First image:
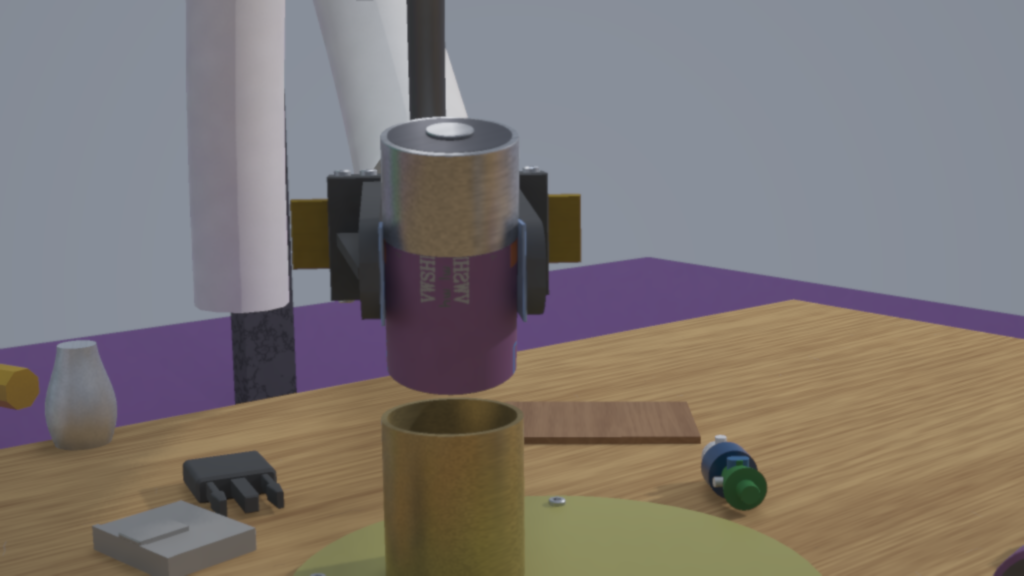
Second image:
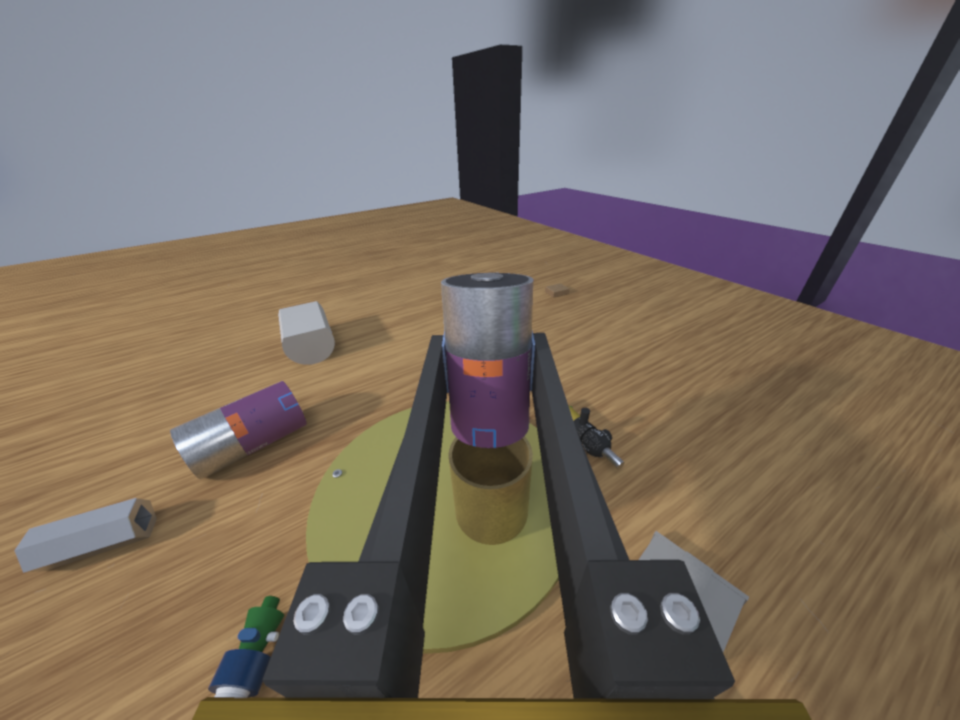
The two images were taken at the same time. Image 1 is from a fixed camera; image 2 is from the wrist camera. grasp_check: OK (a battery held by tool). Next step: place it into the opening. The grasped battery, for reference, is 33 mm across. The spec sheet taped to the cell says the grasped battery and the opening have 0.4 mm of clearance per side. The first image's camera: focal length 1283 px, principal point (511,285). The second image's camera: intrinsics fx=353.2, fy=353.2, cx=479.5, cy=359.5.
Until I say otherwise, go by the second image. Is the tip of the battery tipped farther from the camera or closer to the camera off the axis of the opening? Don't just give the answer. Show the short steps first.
Tip at (489,424)
50 mm back along its center line: (487,309)
If it were straight, that would be at (487,320)
The difference has a component of 14.5 px farther from the camera
At about 1.32 px/mm, that's 14.5 / 1.32 = 11.0 mm
Its top leans asin(11.0 / 50) = 13° that way, so its tip points closer to the camera
Final answer: closer
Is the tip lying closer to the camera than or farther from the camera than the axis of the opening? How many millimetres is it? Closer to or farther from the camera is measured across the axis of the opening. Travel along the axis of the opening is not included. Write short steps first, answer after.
The second image: tip at (489,424), opening at (490,452)
The first image: tip at (451,366), opening at (452,415)
Let g be the gap along the axis, d the offset away from the second image's camera, and s the offset to the right in the second image
s ≈ 0.0 mm
In the second image it looks 11.4 mm out along the axis: 0.65 g + 0.76 d = 11.4
In the first image it looks 12.5 mm out along the axis: 0.96 g - 0.27 d - 0.01 s = 12.5
Solving: g = 13.9 mm, d = 3.1 mm
Final answer: 3.1 mm farther
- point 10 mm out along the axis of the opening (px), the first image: (451,378)
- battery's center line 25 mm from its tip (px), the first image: (451,275)
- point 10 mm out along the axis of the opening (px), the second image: (490,436)
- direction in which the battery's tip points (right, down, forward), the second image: [0.03, 0.92, 0.38]
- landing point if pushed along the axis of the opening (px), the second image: (490,447)
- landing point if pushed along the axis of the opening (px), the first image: (452,419)
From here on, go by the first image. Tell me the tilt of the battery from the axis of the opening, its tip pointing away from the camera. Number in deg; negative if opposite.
+13
